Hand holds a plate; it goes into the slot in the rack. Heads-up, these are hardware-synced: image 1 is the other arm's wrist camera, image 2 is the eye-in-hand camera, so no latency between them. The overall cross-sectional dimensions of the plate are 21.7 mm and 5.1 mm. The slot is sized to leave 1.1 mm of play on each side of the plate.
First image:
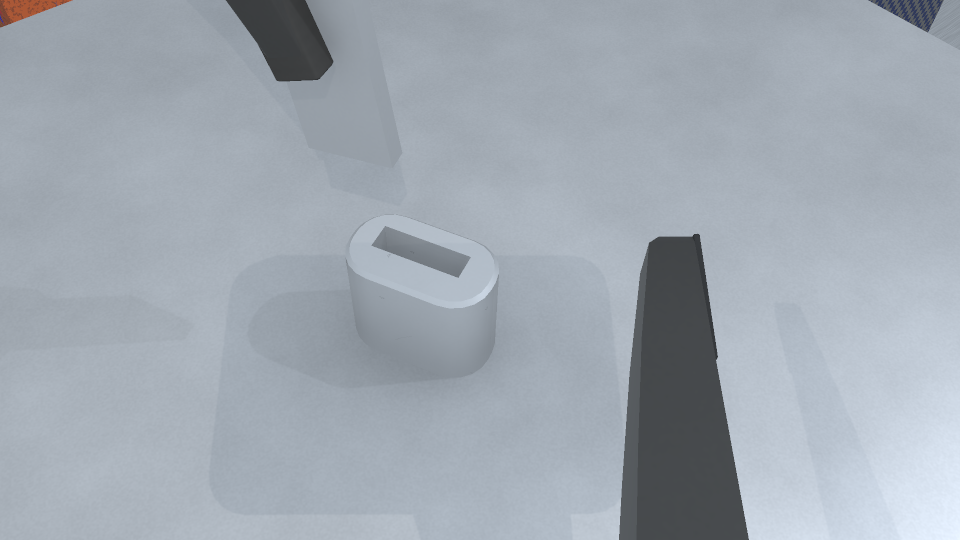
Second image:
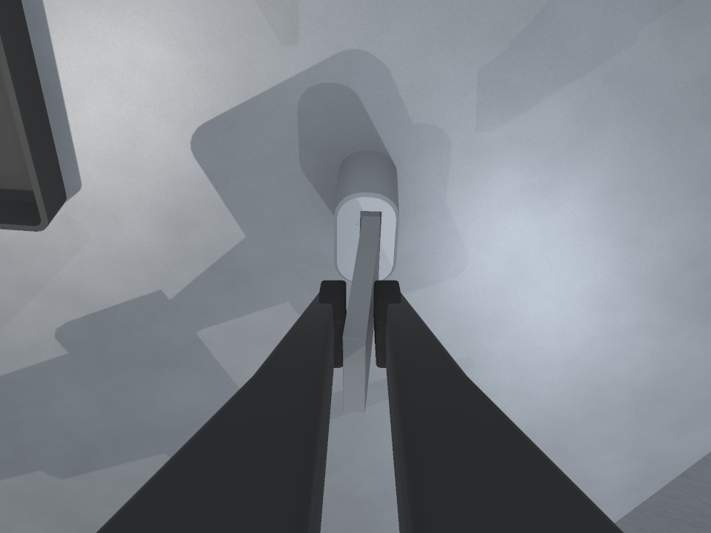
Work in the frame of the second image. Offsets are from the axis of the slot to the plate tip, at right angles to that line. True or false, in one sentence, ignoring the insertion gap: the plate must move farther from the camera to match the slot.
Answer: True, it must move farther from the camera.
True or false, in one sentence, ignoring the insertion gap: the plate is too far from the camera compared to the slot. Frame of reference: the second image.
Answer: False, it is not too far from the camera.
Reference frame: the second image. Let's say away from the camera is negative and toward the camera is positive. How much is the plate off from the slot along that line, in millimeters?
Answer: +15.8 mm
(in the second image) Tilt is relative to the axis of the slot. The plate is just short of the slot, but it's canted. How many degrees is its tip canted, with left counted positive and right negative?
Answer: -3°
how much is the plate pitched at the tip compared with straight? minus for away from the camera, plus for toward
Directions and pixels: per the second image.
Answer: -6°
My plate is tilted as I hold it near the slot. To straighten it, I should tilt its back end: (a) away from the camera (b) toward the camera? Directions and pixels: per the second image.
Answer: a
